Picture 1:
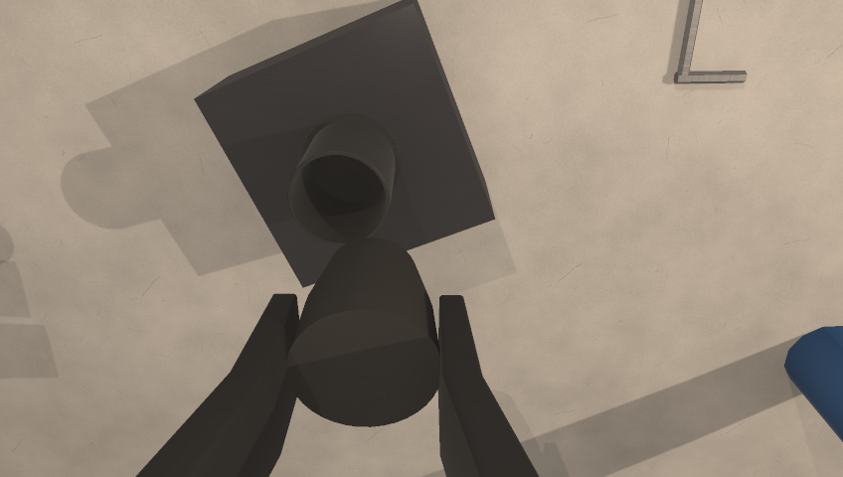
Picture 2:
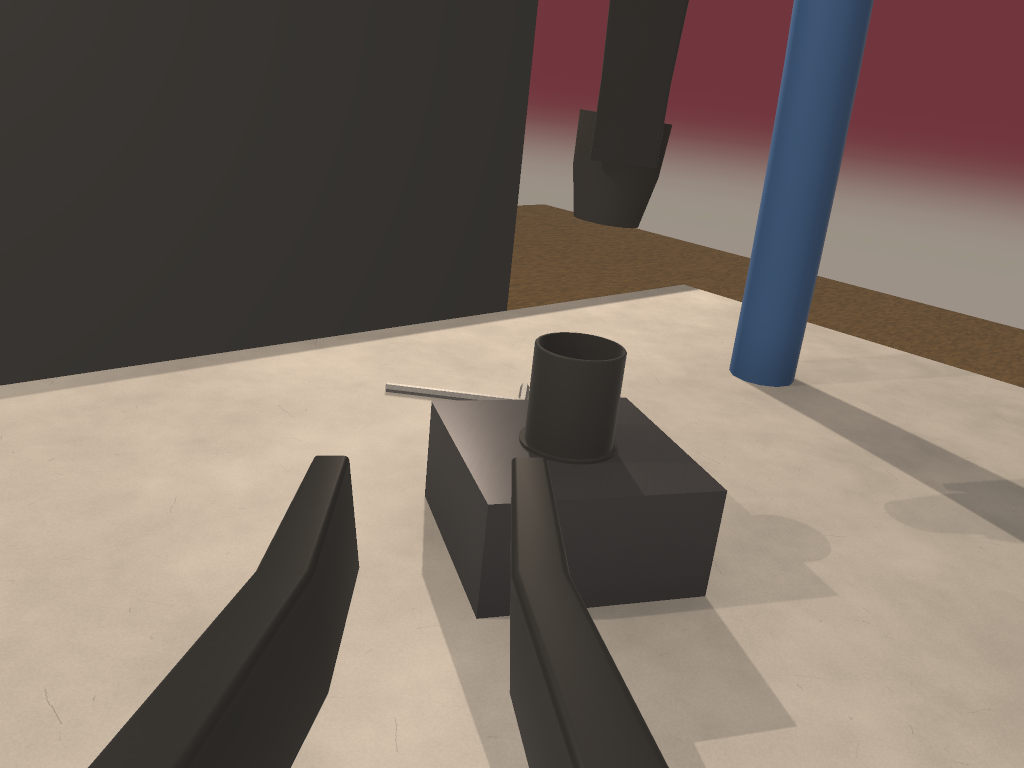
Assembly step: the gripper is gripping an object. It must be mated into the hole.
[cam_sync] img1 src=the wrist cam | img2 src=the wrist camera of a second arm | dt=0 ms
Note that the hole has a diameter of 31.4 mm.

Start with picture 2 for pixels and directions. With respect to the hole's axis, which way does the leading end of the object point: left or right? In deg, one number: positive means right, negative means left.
-3.2
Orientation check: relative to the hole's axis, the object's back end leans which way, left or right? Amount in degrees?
3.2° right
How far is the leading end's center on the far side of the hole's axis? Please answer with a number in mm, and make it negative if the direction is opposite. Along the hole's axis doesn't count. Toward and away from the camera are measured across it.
15
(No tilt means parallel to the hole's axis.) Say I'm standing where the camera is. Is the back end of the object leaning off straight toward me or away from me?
Away
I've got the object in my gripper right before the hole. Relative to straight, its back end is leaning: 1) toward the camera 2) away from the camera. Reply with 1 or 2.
2
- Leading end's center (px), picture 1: (372, 276)
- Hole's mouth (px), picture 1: (338, 200)
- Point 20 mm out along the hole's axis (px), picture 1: (329, 226)
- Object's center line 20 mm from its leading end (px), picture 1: (368, 323)
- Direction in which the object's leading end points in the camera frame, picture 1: [-0.03, -0.50, 0.86]
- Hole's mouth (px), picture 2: (581, 346)
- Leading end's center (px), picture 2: (605, 221)
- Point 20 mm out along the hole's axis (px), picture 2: (588, 292)
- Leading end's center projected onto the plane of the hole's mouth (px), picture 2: (590, 335)
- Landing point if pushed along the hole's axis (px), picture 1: (382, 210)
